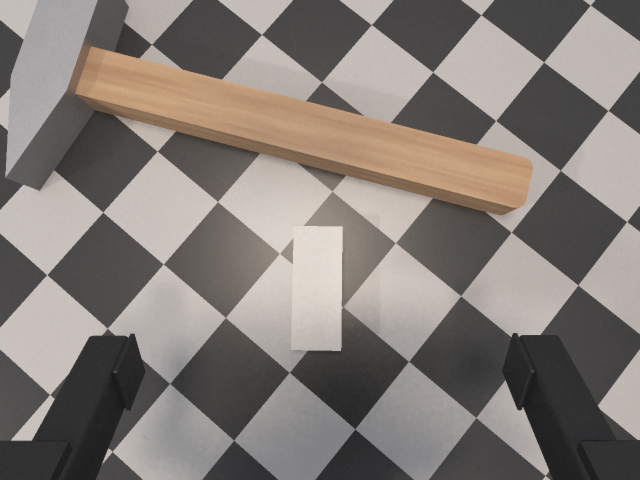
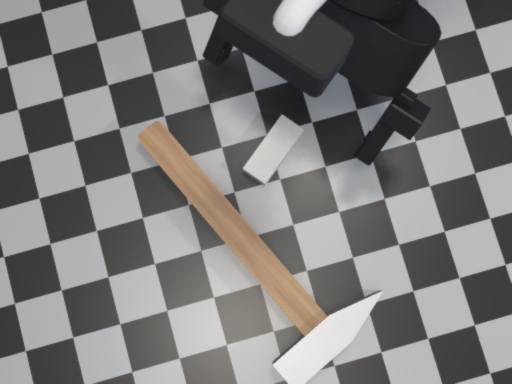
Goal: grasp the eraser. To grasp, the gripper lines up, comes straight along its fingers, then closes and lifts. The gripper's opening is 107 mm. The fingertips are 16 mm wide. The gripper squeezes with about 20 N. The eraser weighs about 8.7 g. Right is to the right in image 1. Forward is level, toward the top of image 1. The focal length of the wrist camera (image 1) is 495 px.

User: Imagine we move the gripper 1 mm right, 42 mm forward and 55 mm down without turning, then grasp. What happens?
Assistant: It's held firmly, and lifts cleanly.
